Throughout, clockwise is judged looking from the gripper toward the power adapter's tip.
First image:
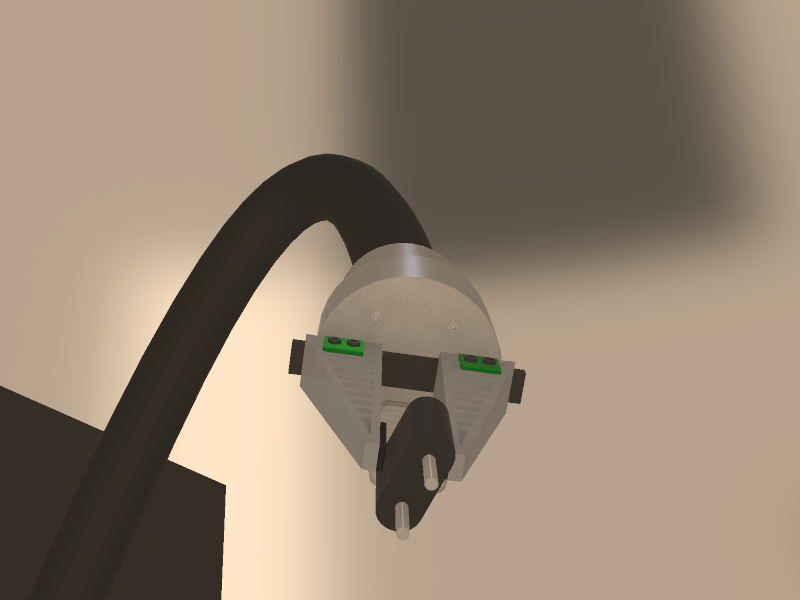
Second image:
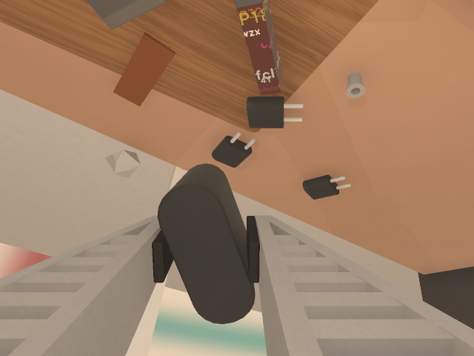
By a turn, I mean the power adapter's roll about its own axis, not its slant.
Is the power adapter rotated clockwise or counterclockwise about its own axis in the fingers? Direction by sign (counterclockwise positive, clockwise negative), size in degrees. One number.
19.7
